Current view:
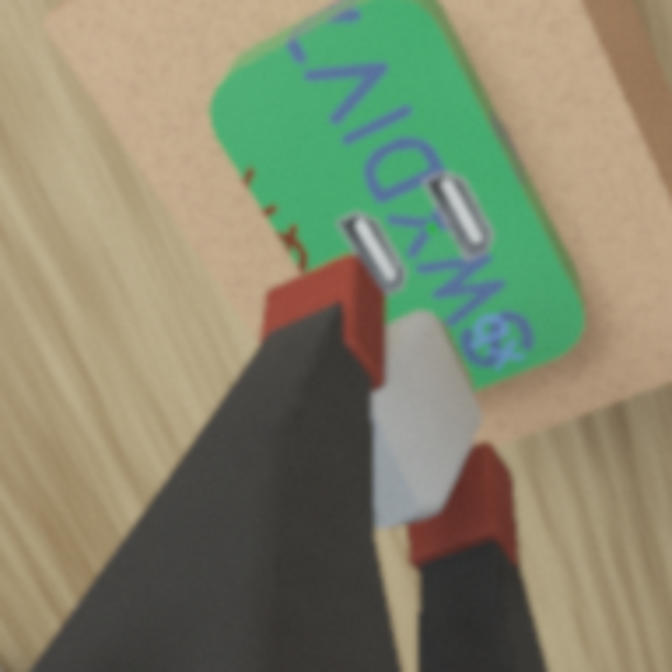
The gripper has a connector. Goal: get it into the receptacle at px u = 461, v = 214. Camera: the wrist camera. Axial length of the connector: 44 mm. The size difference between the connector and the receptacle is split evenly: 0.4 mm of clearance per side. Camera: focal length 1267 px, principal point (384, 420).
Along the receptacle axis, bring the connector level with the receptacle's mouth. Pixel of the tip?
(458, 251)

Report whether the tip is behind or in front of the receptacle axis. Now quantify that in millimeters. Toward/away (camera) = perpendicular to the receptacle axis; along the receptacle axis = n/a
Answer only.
behind, 6.7 mm

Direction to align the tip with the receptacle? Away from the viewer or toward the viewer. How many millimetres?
toward, 6.7 mm

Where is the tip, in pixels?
(445, 358)

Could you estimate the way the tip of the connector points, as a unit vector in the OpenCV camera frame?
[0.23, -0.32, 0.92]

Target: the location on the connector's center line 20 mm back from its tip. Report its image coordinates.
(417, 401)

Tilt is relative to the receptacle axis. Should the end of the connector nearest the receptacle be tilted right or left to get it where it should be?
left

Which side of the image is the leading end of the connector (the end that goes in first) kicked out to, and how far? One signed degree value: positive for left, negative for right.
-9°

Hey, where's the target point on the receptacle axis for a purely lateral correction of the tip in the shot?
(449, 317)

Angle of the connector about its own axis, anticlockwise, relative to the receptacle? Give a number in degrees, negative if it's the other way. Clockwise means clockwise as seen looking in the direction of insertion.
0

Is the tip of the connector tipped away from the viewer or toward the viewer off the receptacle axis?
away

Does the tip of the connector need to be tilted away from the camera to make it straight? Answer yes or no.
no

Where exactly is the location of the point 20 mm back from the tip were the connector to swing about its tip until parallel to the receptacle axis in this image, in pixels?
(436, 439)
